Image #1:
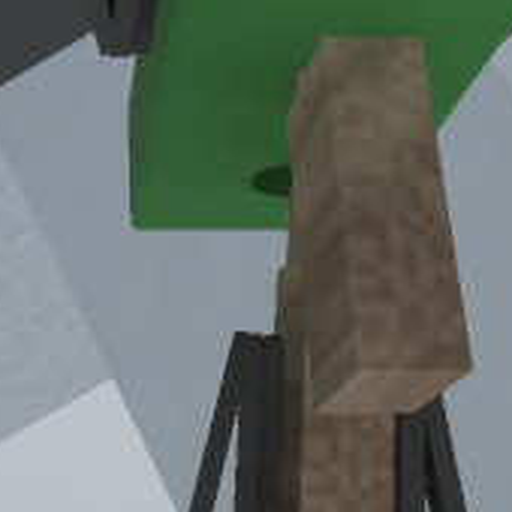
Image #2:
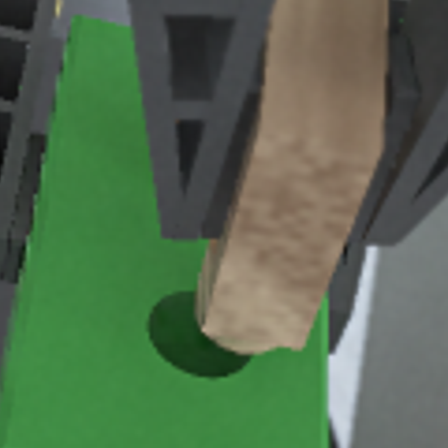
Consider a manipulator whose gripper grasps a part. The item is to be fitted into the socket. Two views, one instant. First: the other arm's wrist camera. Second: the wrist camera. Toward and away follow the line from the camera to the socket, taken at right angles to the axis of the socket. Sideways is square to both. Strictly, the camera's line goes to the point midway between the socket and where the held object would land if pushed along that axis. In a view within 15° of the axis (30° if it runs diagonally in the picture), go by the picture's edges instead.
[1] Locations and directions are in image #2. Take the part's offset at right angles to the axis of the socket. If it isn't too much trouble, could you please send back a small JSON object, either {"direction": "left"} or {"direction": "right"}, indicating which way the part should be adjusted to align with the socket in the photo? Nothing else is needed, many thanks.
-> {"direction": "left"}
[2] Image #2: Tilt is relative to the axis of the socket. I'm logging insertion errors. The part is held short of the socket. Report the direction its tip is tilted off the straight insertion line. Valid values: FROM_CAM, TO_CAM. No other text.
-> FROM_CAM
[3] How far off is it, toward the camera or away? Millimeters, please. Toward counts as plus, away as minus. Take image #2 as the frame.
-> -2.9 mm
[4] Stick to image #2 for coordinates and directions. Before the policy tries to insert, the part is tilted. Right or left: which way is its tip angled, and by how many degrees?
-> Right, 3 degrees
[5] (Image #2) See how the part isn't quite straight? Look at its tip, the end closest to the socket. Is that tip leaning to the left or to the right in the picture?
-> Right
